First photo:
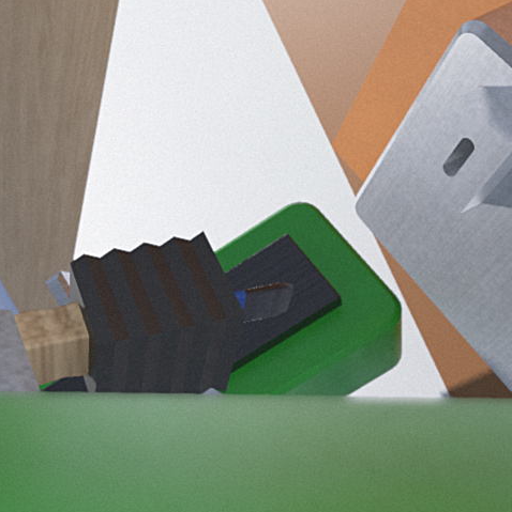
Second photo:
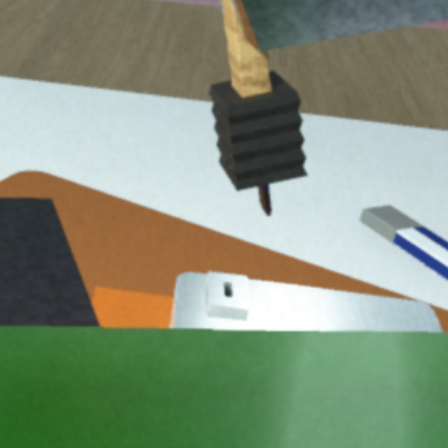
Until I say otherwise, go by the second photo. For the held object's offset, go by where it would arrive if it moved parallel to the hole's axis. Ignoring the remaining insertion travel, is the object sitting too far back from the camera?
No.
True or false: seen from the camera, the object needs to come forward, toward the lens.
False
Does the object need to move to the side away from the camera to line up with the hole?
Yes
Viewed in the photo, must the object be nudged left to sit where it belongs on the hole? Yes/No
Yes
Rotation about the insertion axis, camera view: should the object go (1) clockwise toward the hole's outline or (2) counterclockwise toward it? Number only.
1
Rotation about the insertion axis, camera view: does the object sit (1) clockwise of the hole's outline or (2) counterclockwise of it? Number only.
2
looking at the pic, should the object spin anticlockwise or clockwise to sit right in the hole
clockwise
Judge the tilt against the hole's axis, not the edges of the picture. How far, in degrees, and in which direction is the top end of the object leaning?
16° to the left
